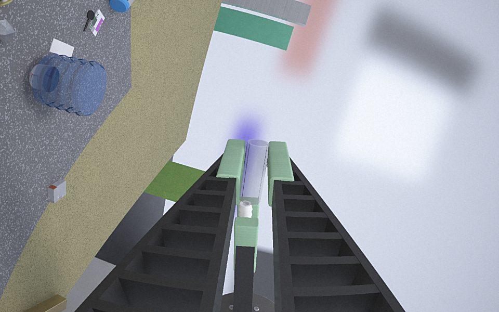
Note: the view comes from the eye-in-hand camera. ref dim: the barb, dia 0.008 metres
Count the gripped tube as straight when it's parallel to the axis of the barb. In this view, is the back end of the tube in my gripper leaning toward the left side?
No

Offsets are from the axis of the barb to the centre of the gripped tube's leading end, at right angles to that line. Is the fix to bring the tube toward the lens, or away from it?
Away from the lens, 12 mm.

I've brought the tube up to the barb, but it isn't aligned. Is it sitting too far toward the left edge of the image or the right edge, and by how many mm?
The right edge, 2 mm
